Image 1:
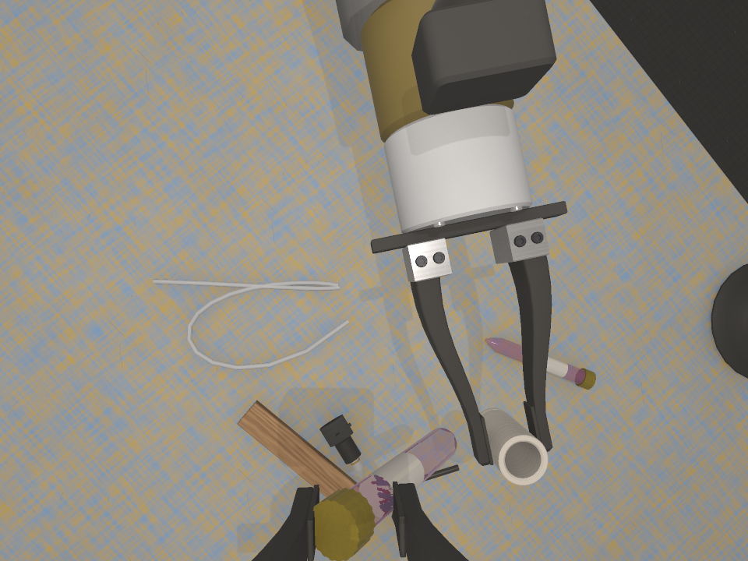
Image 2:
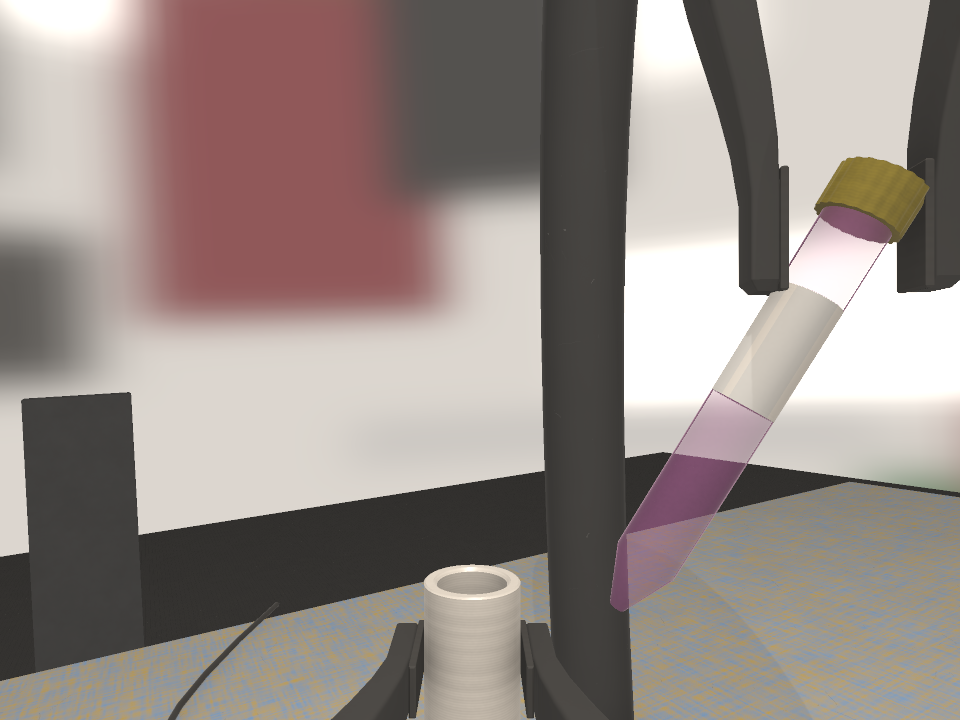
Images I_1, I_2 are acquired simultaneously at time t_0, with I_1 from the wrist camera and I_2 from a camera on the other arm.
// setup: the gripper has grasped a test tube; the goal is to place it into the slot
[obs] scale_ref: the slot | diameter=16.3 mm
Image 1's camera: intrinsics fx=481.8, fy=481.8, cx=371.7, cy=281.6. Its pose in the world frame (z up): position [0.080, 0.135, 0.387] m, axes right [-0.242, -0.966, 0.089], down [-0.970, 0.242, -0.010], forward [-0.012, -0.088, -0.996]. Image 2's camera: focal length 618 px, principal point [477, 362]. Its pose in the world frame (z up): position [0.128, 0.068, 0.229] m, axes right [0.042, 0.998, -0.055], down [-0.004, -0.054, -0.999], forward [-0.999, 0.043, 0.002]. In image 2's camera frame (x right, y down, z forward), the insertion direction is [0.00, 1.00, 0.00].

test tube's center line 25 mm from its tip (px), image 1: [430, 452]
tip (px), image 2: [616, 606]
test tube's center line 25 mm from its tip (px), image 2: [681, 503]
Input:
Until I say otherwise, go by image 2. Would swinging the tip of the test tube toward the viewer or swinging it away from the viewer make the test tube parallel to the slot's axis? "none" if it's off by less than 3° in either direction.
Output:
toward
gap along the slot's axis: 0.9 mm
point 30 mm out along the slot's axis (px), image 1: [551, 489]
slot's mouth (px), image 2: [472, 579]
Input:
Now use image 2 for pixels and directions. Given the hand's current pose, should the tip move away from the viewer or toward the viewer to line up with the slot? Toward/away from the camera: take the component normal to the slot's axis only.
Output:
away
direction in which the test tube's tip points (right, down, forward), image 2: [-0.48, 0.87, 0.12]
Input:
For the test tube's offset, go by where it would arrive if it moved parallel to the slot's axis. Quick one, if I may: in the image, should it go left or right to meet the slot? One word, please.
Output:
left
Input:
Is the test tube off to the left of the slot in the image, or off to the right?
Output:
It's off to the right.
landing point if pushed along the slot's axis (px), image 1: [450, 435]
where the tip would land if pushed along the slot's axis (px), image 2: [616, 610]
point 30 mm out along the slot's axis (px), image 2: [472, 450]
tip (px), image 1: [451, 435]
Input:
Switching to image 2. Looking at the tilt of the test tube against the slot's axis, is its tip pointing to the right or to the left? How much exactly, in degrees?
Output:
30° left
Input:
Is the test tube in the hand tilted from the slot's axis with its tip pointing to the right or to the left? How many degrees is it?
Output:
30° left
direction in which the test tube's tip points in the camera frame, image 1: [0.47, 0.02, 0.88]
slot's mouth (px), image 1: [523, 460]
